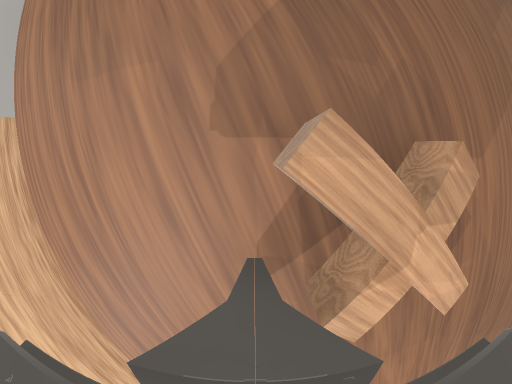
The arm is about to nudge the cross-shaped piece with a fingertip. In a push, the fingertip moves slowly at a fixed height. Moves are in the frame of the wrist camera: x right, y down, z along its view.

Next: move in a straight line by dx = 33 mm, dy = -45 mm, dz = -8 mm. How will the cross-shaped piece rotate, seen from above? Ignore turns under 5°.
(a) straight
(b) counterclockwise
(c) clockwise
c

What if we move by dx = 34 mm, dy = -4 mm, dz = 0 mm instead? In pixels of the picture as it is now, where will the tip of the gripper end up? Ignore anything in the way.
(330, 263)
